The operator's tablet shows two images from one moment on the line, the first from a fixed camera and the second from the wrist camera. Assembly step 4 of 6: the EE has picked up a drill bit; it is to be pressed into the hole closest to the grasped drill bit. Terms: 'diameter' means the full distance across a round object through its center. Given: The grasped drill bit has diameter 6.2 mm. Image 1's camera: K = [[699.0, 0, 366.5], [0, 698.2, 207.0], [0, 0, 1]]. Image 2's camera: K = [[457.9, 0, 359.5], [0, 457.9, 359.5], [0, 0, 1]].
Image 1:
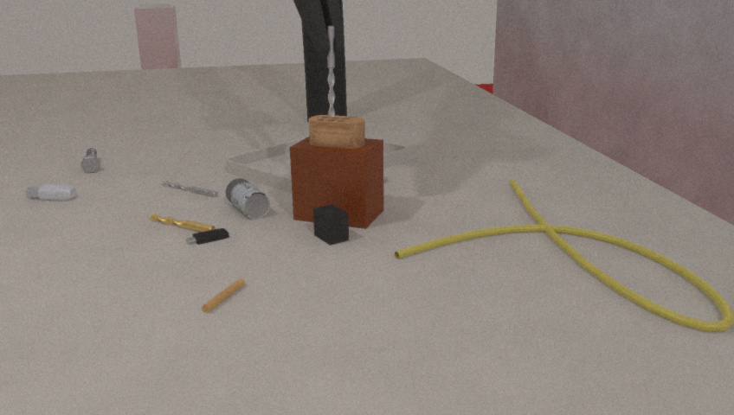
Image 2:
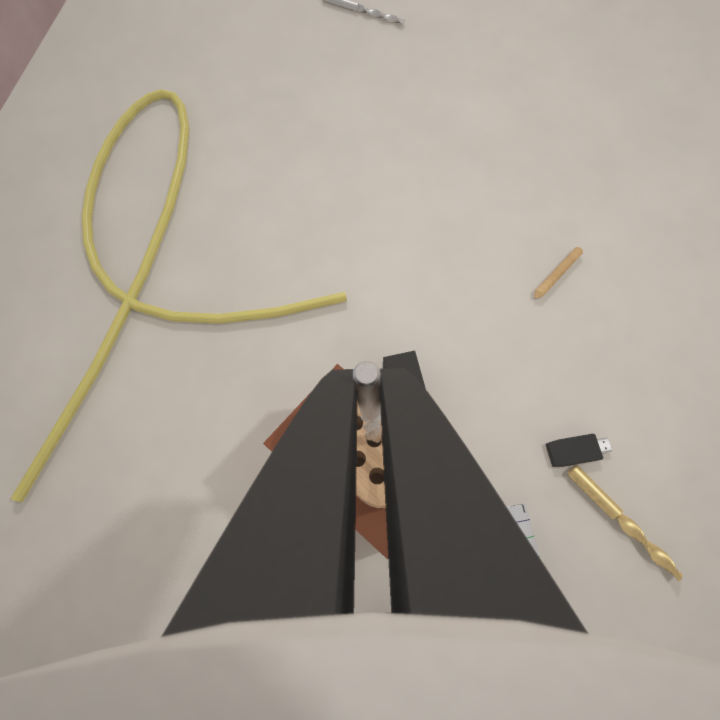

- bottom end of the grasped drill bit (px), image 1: [331, 116]
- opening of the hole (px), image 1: [331, 120]
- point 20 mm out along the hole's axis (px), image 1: [330, 97]
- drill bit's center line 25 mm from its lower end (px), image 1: [331, 87]
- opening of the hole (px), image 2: [374, 439]
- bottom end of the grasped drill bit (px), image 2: [373, 436]
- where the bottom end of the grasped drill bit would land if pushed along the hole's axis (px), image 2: [373, 438]
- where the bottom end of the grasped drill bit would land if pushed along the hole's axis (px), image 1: [331, 120]

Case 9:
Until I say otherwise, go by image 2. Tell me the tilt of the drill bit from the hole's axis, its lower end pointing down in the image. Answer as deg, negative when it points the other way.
0

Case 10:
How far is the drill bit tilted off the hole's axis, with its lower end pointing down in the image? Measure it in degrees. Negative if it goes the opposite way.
0

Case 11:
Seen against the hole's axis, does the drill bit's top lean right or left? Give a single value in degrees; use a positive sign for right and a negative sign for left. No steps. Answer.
-1
